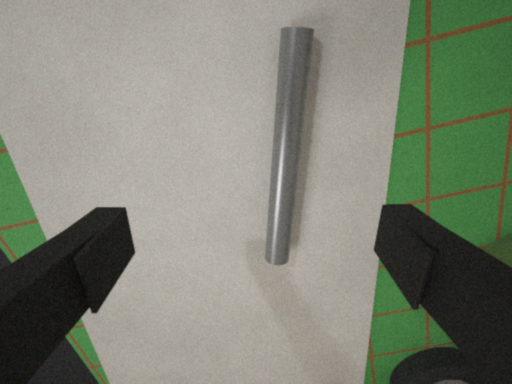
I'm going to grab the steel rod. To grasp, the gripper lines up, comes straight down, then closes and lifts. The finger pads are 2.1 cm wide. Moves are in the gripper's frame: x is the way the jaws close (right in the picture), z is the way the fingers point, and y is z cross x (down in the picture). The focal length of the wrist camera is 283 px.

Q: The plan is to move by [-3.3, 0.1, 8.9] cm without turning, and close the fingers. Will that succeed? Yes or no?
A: No

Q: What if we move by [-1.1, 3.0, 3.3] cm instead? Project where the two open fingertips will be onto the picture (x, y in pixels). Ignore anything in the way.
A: [144, 245] and [322, 243]

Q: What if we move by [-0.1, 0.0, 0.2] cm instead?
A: [130, 228] and [373, 225]

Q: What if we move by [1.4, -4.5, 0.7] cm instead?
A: [154, 108] and [428, 106]

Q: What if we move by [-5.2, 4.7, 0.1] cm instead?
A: [37, 317] and [247, 315]

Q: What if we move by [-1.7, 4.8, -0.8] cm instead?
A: [105, 336] and [327, 333]

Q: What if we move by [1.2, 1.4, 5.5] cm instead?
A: [193, 202] and [356, 200]

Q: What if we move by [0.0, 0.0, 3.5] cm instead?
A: [158, 194] and [349, 192]

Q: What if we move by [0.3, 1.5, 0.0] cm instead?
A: [144, 261] and [377, 258]
